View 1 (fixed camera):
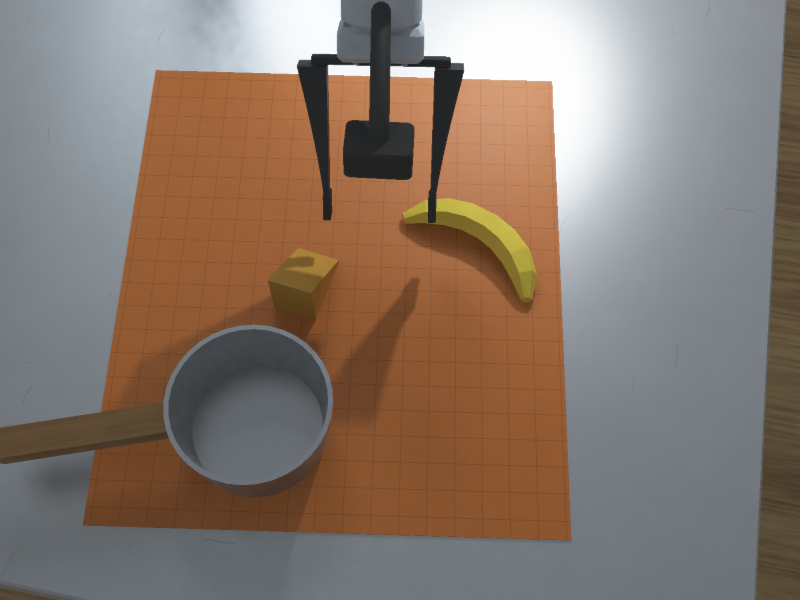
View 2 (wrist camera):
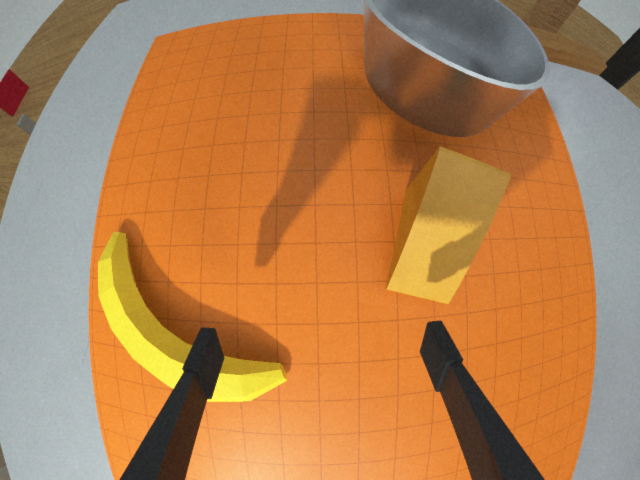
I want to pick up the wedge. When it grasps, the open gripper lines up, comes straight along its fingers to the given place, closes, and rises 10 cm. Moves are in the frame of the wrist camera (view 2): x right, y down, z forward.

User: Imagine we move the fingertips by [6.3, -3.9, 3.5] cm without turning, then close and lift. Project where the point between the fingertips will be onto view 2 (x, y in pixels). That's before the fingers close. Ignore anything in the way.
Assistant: [448, 236]

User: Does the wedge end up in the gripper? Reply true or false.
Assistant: true
